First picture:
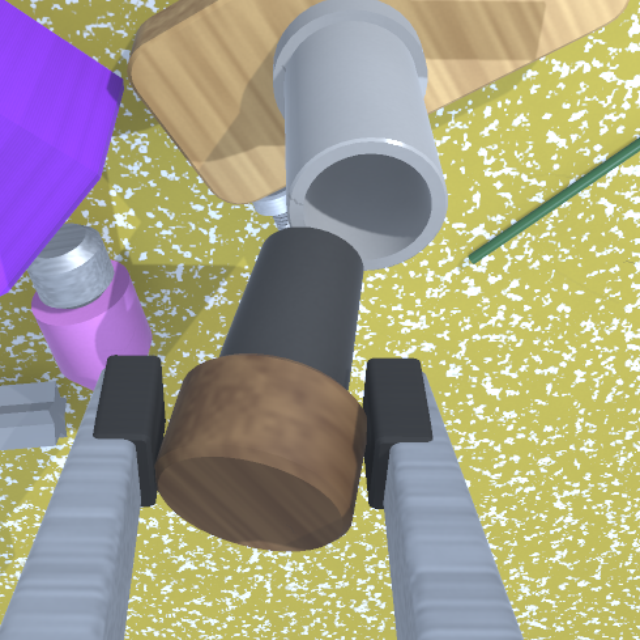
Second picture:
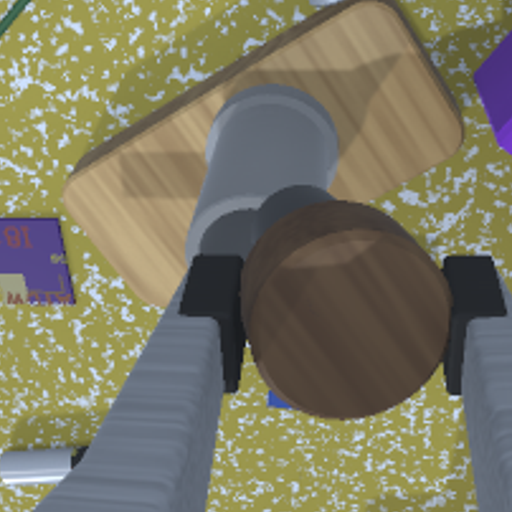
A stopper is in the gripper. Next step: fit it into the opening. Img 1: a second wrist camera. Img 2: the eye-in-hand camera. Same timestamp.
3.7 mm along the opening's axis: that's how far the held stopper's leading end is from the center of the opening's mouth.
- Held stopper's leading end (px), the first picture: (311, 263)
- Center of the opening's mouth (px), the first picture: (367, 209)
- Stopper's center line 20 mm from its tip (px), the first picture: (282, 375)
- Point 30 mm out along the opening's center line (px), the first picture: (386, 351)
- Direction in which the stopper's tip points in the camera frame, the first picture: [0.22, -0.73, 0.65]
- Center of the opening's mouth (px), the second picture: (254, 257)
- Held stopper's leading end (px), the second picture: (300, 231)
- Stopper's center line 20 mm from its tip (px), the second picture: (324, 275)
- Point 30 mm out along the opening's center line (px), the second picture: (235, 371)
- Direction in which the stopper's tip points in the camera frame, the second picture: [-0.21, -0.17, 0.96]
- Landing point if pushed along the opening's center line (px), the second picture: (301, 220)
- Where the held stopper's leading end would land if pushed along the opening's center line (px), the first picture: (310, 248)

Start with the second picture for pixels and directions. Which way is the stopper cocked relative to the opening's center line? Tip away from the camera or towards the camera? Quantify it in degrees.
14° away

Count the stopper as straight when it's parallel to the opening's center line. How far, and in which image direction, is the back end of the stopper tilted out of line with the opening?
10° to the right

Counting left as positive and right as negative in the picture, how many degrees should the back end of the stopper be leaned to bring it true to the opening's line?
10°

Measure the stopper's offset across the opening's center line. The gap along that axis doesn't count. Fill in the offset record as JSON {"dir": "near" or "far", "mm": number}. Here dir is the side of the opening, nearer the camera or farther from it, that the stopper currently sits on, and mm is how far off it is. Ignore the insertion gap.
{"dir": "near", "mm": 8.3}

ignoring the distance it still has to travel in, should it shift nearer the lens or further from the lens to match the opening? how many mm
further from the lens, 8.3 mm

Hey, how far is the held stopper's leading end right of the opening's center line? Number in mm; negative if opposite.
6.8

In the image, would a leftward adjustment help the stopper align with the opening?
Yes
